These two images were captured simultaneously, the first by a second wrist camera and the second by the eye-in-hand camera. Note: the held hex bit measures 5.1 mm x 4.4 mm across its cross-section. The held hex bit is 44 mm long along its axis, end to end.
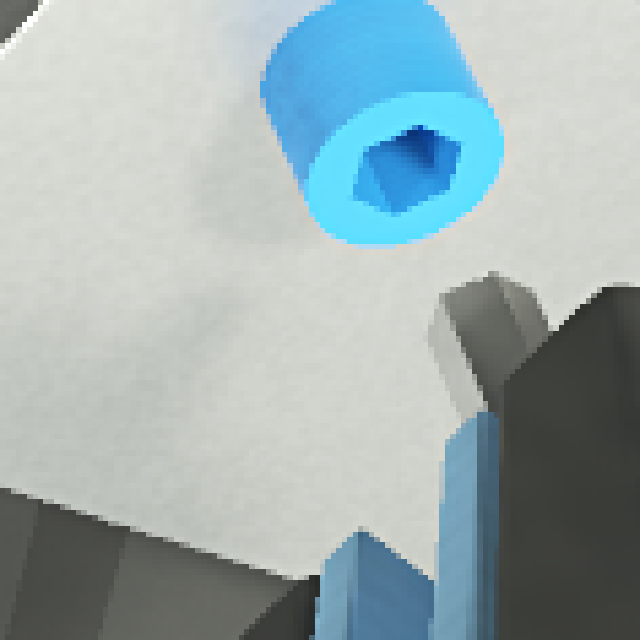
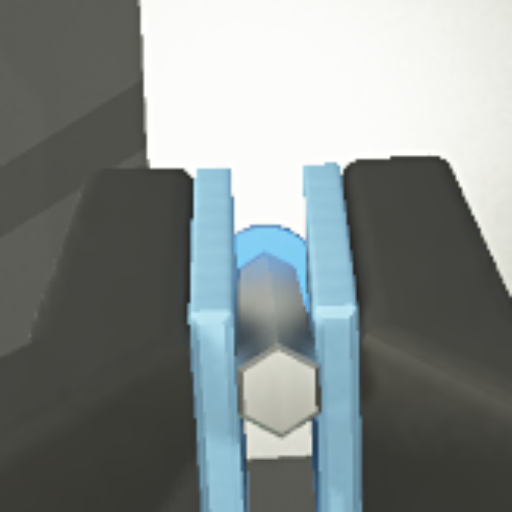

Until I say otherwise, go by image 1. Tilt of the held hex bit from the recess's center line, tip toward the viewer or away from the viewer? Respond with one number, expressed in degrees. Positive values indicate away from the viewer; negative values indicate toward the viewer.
1.7
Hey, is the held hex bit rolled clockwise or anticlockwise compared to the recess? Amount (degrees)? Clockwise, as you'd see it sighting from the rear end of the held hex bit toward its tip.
clockwise, 0.7°
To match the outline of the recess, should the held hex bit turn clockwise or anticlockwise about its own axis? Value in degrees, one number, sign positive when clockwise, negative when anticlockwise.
-0.7
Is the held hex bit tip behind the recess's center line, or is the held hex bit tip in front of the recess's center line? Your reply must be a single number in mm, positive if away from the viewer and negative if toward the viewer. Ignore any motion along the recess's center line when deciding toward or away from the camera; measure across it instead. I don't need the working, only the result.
1
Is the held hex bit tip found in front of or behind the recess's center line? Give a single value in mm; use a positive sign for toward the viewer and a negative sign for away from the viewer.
-1
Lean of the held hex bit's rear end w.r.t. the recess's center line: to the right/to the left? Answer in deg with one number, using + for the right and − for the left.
-1.6
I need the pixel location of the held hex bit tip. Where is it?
(477, 309)
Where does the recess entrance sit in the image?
(406, 170)
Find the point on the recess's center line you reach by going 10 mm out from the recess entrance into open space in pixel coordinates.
(480, 324)
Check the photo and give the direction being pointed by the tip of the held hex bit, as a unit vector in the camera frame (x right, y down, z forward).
[-0.33, -0.64, 0.69]
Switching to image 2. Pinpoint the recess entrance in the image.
(266, 283)
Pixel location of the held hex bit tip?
(268, 284)
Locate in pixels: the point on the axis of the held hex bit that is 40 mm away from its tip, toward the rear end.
(278, 379)
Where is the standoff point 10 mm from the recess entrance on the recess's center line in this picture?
(266, 295)
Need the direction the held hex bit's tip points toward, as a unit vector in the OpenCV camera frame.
[-0.01, 0.04, 1.00]
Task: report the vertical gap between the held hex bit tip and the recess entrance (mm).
9 mm
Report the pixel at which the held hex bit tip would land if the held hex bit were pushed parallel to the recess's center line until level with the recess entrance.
(268, 275)
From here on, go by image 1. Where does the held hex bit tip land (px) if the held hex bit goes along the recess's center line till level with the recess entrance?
(414, 178)
